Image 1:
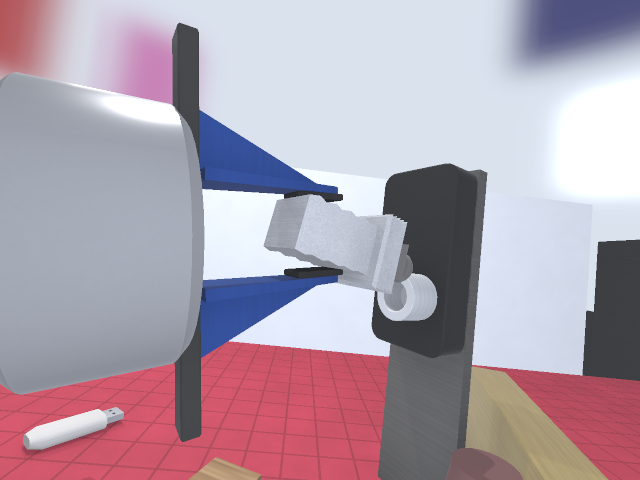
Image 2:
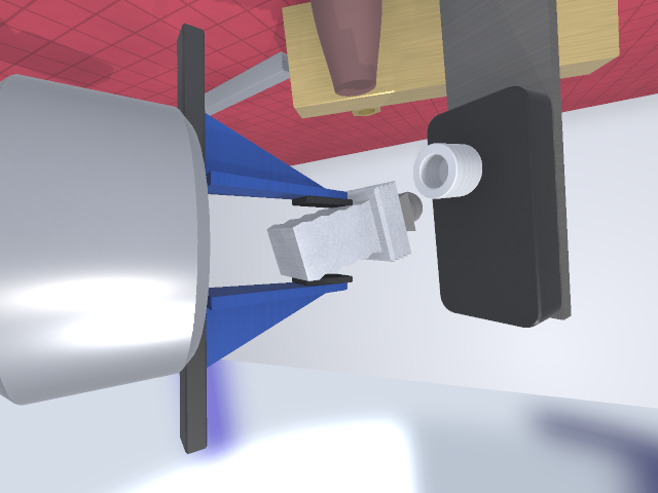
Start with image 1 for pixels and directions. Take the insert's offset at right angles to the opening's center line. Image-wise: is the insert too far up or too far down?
Too far up
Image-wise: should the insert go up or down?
Down
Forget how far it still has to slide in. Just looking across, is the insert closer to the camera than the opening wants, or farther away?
closer
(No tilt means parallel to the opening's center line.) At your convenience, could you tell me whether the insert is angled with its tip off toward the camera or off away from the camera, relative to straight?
Away
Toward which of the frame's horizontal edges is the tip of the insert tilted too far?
Toward the bottom edge
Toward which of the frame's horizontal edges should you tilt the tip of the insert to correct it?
Toward the top edge
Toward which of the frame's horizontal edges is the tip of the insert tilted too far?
Toward the bottom edge
